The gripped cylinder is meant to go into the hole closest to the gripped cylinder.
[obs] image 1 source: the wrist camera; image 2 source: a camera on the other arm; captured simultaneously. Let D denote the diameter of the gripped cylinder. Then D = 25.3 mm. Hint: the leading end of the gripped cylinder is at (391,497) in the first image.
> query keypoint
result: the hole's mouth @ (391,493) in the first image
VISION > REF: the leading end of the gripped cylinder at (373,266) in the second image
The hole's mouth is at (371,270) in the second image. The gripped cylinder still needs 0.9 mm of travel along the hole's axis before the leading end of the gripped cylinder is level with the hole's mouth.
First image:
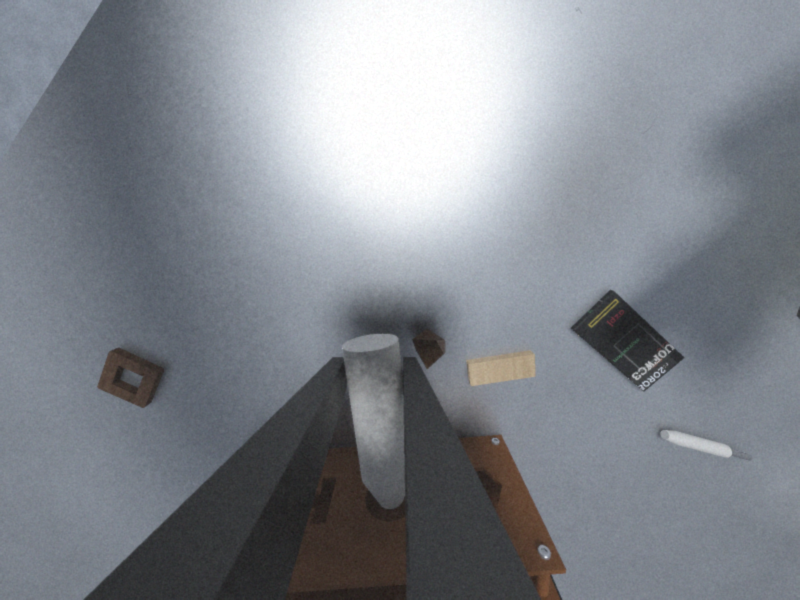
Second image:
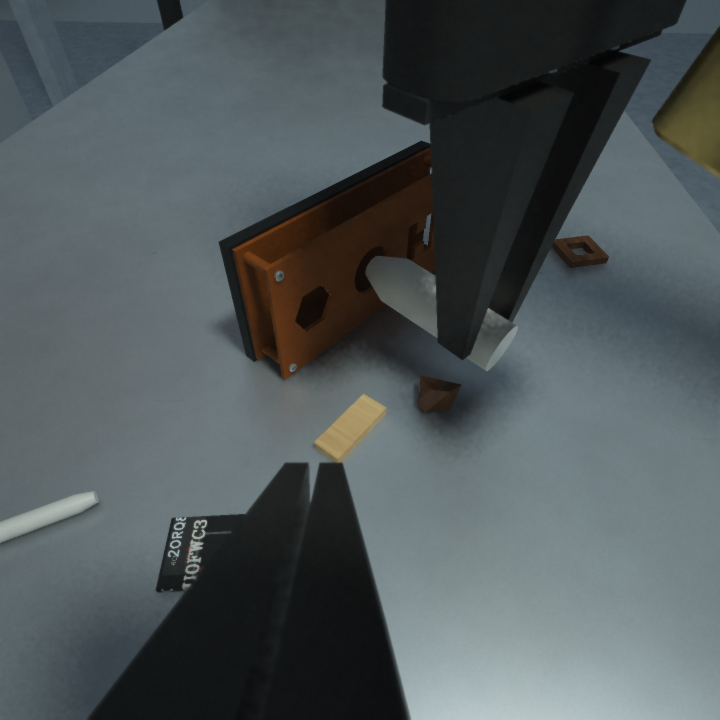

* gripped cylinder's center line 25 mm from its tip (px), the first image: (385,452)
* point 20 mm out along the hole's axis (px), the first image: (387,461)
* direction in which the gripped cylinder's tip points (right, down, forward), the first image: [0.11, 0.98, 0.15]
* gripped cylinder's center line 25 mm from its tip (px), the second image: (410,290)
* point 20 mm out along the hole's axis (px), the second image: (400,285)
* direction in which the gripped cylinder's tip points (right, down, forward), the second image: [-0.75, -0.55, 0.37]
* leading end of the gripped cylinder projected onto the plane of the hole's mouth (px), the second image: (371,265)
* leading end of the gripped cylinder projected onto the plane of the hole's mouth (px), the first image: (391,499)
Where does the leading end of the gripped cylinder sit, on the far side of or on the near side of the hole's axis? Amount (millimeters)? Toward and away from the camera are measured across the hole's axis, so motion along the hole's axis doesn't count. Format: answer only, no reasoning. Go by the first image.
3 mm to the near side
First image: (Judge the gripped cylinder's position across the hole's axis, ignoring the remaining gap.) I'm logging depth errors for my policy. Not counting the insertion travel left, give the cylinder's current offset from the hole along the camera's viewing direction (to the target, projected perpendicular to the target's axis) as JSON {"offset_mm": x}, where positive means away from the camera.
{"offset_mm": -3}
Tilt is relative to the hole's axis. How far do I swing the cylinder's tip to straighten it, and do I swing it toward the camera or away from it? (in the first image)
7°, away from the camera
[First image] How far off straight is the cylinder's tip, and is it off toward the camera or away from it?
7°, toward the camera
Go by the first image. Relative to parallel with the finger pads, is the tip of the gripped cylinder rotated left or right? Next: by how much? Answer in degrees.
6° right
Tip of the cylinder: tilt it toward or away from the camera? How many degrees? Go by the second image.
Away, 5°
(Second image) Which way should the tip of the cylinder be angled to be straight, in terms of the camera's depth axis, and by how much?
Away from the camera, 5°
